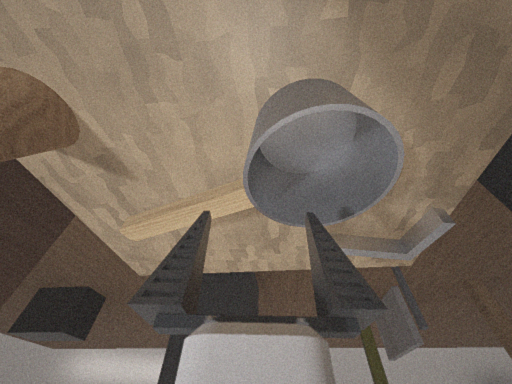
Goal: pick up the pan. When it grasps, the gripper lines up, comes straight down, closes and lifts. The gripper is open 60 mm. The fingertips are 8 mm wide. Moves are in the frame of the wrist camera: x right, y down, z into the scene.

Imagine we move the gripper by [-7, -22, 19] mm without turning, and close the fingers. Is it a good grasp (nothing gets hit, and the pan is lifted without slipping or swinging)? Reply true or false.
false

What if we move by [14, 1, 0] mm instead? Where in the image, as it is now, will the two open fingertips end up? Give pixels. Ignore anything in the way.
[232, 216] and [327, 218]

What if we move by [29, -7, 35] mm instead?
[256, 201] and [332, 203]
